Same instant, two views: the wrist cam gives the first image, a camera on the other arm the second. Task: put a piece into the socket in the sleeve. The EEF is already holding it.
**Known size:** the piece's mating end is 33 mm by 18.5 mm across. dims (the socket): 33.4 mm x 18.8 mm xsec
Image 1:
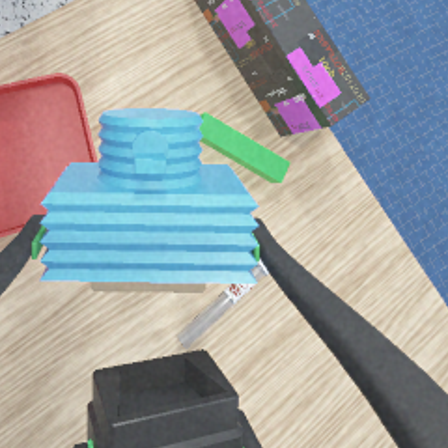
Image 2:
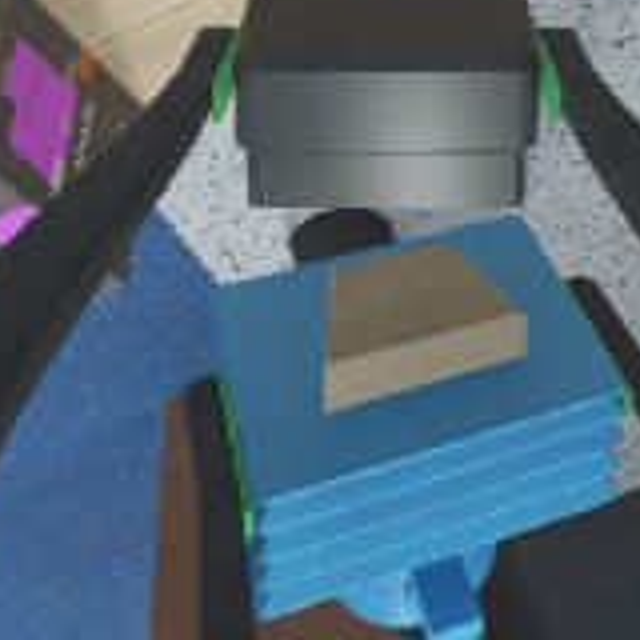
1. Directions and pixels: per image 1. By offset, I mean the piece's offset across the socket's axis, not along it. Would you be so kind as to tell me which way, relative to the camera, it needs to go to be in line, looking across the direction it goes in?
Toward the camera
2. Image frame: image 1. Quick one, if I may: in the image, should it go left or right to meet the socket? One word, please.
right
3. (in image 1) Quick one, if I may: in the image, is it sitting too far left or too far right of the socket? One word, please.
left
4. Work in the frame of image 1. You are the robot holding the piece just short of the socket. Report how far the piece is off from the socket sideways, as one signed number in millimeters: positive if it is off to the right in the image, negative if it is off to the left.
-5.0 mm
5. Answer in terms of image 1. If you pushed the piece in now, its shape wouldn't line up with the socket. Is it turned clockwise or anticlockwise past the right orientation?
It's turned clockwise past it.
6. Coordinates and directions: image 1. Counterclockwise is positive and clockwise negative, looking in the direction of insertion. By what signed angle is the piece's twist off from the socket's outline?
-18°
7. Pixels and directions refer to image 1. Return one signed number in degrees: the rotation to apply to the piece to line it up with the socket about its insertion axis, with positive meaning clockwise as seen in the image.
-18
